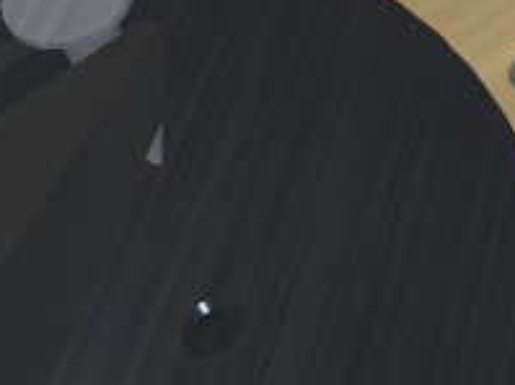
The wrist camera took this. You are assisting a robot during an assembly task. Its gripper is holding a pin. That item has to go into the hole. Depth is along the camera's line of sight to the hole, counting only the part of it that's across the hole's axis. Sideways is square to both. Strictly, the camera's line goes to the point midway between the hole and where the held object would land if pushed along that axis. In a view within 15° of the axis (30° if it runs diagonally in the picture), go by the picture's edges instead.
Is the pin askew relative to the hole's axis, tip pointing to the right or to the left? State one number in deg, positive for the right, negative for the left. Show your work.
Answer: Tip at (157, 162)
30 mm back along its center line: (72, 1)
If it were straight, that would be at (72, 1)
The difference has a component of 0.0 px to the right
At about 10.67 px/mm, that's 0.0 / 10.67 = 0.0 mm
Its top leans asin(0.0 / 30) = 0° that way
=> 0
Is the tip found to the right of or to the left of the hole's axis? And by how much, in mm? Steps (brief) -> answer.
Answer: Tip at (157, 162), hole at (213, 327)
Gap along the axis ≈ 38.6 mm
Pushed straight in, it lands at (236, 309)
Its miss has a component of 28.4 px to the right
Scale that way ≈ 7.62 px/mm
Offset = 28.4 / 7.62 = 3.7 mm
=> 3.7 mm right
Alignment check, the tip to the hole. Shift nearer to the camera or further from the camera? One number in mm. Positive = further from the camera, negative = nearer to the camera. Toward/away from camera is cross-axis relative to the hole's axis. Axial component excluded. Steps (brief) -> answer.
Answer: Tip at (157, 162), hole at (213, 327)
Gap along the axis ≈ 38.6 mm
Pushed straight in, it lands at (236, 309)
Its miss has a component of 3.7 px further from the camera
Scale that way ≈ 6.22 px/mm
Offset = 3.7 / 6.22 = 0.6 mm
=> -0.6
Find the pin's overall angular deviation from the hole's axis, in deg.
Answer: 0
